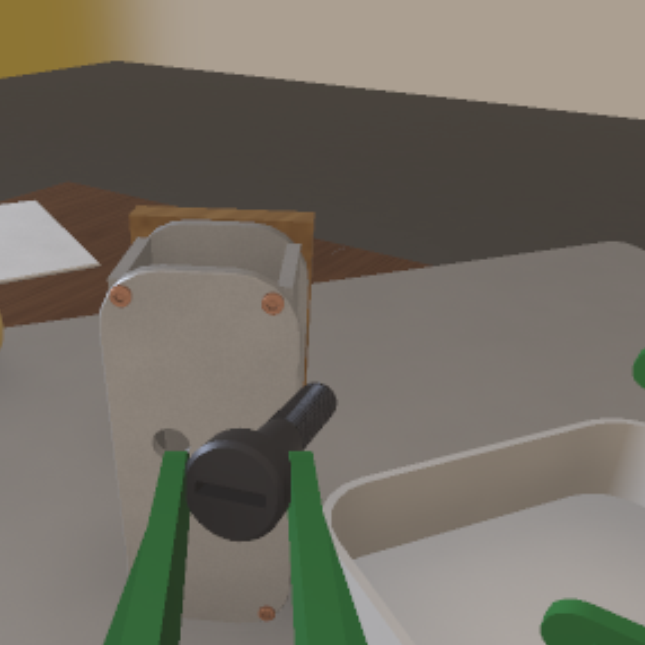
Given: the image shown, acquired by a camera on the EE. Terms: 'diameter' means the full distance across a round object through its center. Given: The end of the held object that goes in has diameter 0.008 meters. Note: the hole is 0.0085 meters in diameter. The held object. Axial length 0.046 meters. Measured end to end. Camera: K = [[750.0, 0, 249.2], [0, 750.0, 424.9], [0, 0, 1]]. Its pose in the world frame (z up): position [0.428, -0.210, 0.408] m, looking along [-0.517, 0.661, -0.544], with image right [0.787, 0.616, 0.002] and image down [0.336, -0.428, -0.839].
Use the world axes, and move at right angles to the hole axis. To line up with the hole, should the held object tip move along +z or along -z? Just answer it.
-z
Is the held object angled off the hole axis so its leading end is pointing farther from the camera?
yes
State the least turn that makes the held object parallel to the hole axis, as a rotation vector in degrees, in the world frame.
[11, 7, 14]
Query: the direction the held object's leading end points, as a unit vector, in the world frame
[-0.29, 0.93, -0.23]
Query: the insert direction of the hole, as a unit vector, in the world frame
[-0.52, 0.85, 0.00]
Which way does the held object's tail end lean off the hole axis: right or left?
left
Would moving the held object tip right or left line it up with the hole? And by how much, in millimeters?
27.1 mm left
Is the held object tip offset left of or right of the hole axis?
right
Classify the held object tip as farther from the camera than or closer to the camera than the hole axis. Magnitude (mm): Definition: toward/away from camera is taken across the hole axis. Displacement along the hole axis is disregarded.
24.9 mm closer
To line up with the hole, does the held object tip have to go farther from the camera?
yes
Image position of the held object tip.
(317, 401)
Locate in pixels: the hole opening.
(171, 444)
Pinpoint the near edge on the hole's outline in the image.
(173, 429)
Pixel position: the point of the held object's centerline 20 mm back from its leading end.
(286, 434)
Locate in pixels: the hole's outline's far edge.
(168, 459)
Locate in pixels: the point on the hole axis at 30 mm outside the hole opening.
(137, 535)
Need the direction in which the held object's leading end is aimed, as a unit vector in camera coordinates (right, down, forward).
[0.34, -0.31, 0.89]
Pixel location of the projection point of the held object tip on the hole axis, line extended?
(162, 469)
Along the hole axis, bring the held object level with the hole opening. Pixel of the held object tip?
(319, 378)
